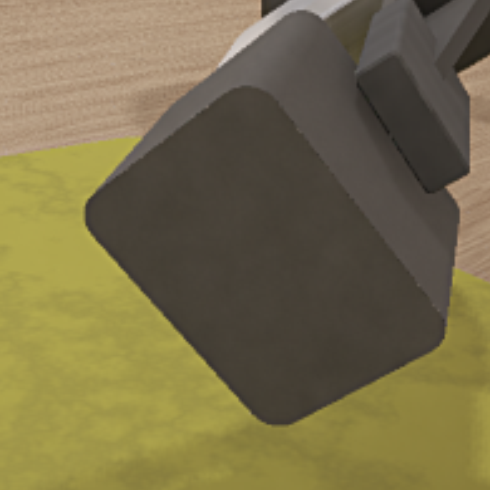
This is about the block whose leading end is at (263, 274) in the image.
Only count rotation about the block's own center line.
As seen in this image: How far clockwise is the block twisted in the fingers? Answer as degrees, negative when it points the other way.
-4
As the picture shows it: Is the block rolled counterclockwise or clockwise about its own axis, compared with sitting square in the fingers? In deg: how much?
counterclockwise, 4 deg
